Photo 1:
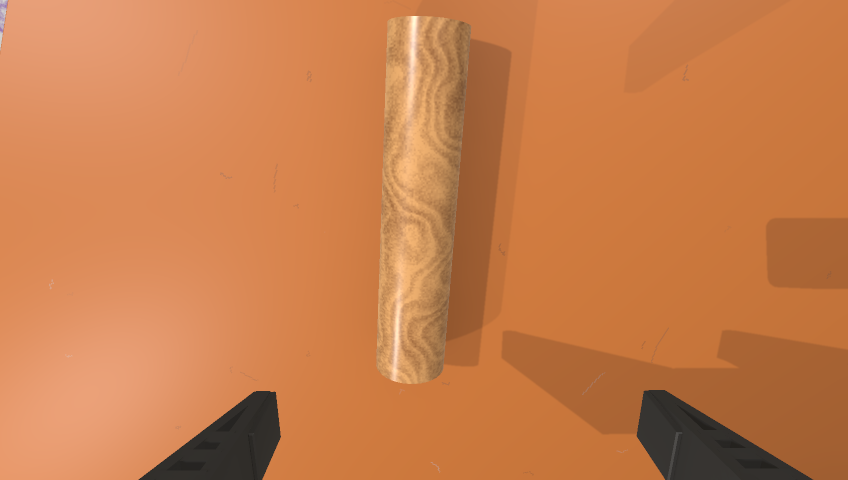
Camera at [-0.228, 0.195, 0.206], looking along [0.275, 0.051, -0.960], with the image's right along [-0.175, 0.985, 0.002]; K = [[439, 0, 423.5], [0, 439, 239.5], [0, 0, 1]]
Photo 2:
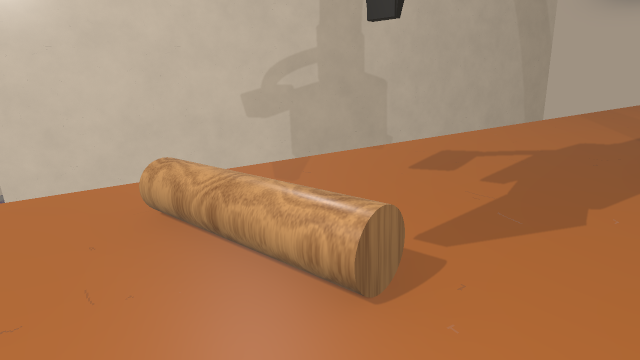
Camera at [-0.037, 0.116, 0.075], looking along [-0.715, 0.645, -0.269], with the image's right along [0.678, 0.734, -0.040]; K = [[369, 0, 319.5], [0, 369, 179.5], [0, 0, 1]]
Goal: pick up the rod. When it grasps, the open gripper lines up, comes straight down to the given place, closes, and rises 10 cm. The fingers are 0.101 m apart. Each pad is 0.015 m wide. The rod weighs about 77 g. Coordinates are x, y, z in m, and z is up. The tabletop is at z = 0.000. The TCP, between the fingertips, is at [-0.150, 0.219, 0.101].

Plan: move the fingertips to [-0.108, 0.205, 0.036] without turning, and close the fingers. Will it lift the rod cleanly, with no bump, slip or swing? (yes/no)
no

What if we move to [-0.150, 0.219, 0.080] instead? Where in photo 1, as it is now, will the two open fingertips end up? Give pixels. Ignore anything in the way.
[299, 370] and [609, 369]

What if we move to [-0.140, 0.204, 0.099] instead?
[227, 428] and [576, 427]
